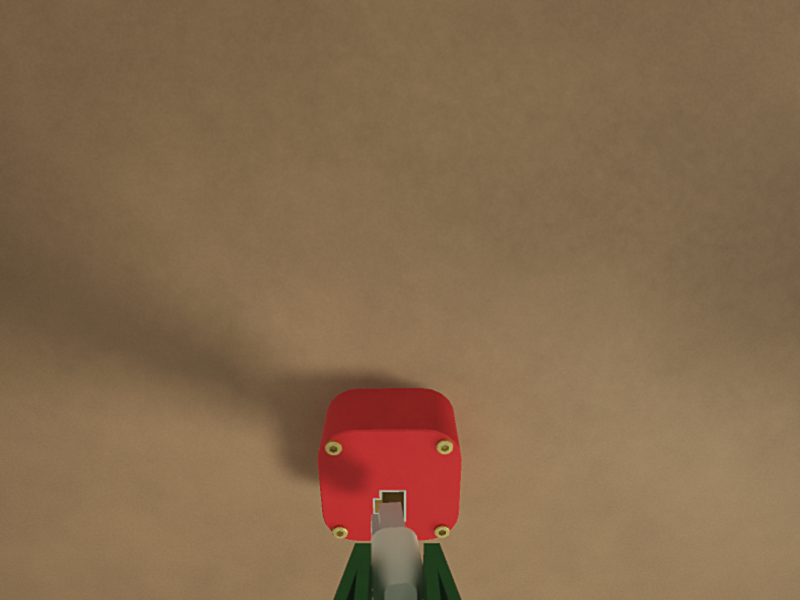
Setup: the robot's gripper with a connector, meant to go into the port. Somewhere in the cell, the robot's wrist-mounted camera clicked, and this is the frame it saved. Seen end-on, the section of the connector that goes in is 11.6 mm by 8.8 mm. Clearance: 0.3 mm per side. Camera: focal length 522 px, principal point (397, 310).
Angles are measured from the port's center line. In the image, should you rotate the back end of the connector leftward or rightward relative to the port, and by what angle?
Leftward, 5°

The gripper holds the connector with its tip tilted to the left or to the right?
The tip is tilted to the left.

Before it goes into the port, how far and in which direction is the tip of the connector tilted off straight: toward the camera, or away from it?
15° away from the camera

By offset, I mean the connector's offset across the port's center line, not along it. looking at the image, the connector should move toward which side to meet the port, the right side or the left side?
the right side

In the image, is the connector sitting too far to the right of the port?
No

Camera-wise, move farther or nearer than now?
Farther

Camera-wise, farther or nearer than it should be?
Nearer
